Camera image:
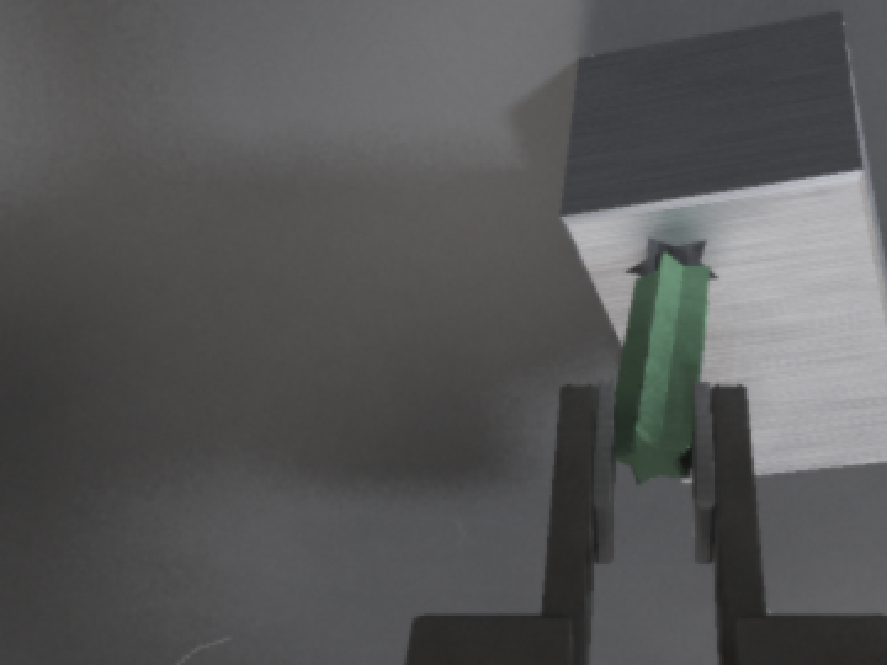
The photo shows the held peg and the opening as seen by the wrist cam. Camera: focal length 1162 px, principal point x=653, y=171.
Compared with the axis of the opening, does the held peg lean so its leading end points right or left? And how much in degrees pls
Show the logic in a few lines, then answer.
Leading end at x=676, y=278
30 mm back along its center line: x=651, y=458
If it were straight, that would be at x=673, y=477
The difference has a component of 21.4 px left
At about 8.66 px/mm, that's 21.4 / 8.66 = 2.5 mm
Its back end leans asin(2.5 / 30) = 5° that way, so its leading end points right
So: 5° right
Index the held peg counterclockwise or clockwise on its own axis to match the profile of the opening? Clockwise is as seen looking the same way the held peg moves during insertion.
counterclockwise
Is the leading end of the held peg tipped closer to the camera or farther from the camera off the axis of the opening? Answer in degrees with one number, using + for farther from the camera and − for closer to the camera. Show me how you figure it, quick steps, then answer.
If it were straight, the held peg would be seen about 50° from end-on
It's seen about 44° from end-on
Its back end leans 50 - 44 = 6° closer to the camera, so its leading end points farther from the camera
So: +6
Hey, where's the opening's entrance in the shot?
x=673, y=265
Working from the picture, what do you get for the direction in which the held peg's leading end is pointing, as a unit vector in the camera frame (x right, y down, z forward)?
[0.11, -0.62, 0.78]
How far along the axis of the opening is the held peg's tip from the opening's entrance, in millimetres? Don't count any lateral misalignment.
2.1 mm
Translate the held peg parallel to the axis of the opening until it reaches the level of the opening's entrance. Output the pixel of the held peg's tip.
x=677, y=266
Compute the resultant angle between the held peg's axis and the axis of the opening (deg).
8
